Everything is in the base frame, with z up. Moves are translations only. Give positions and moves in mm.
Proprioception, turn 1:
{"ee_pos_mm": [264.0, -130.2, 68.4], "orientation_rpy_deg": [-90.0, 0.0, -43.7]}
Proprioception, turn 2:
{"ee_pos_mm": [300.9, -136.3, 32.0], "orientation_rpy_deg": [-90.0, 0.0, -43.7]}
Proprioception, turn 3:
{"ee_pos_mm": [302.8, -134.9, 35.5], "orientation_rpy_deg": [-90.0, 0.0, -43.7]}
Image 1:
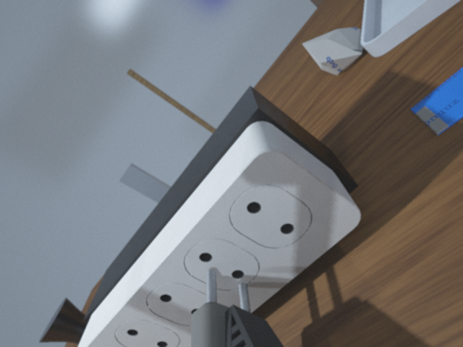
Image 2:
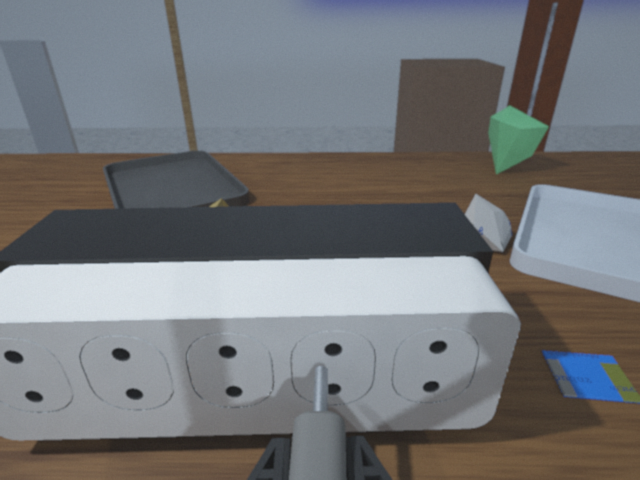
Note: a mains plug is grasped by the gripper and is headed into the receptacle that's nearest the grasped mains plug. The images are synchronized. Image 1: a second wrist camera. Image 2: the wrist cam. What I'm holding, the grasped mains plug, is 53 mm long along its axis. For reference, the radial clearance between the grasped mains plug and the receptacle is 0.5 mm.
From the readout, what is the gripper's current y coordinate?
-134.9 mm
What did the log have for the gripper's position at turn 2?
[300.9, -136.3, 32.0]
